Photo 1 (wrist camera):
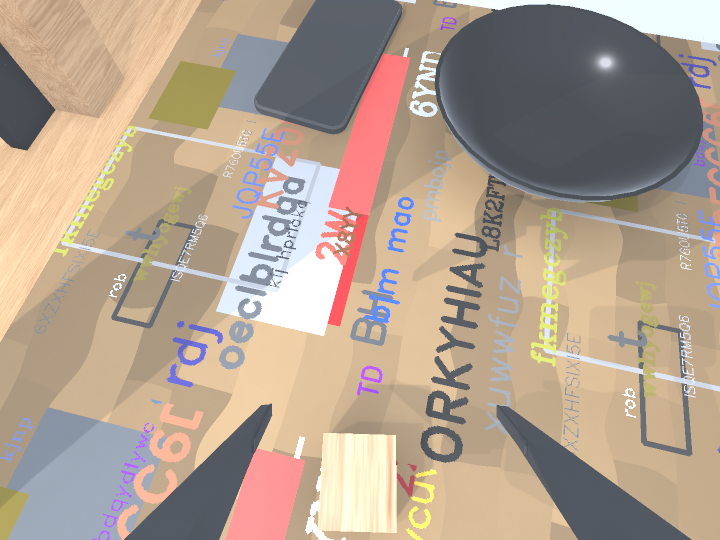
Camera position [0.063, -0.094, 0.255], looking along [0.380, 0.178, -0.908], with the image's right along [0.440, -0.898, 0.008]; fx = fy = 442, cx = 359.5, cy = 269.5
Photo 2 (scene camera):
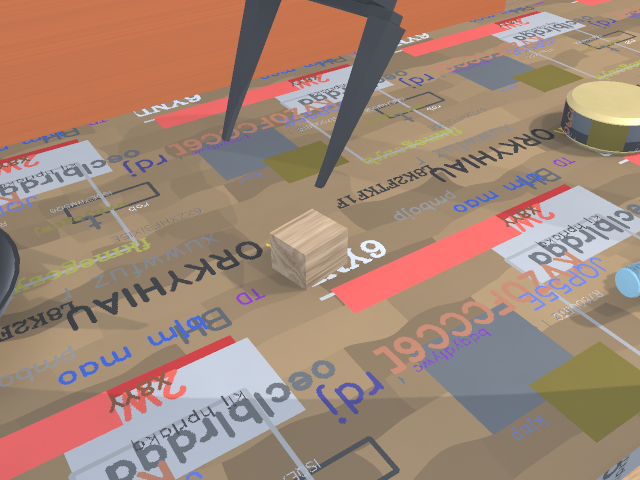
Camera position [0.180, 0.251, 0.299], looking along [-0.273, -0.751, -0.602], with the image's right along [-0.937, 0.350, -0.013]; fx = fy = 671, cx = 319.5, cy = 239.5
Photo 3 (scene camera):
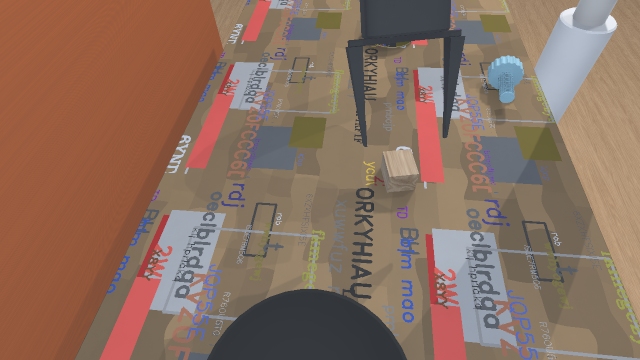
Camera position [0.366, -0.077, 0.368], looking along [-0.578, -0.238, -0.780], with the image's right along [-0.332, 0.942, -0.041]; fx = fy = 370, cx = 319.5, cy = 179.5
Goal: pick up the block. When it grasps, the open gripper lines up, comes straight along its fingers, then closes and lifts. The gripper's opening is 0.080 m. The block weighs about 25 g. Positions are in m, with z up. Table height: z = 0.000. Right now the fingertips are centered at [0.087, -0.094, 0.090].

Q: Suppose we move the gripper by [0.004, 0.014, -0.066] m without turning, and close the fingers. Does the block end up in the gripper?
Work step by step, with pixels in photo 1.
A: Open fingertips: [274, 407] and [433, 408]
Their height above the table: 0.024 m
Way in: clear.
Between the pads: nothing. They close 0.005 m to the side of it.
Answer: No.

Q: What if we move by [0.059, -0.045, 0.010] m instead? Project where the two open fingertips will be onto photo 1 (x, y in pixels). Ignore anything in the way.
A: [456, 312] and [672, 314]

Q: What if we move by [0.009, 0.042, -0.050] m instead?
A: [223, 366] and [389, 367]

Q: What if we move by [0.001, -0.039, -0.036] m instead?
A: [368, 462] and [560, 462]

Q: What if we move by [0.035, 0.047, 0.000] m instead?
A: [218, 275] and [415, 276]

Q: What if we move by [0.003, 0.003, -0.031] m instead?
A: [282, 410] and [470, 411]

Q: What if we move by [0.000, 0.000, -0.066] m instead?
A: [295, 427] and [457, 428]

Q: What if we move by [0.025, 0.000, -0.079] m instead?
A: [321, 385] and [470, 386]

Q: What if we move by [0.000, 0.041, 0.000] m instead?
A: [178, 359] and [392, 360]
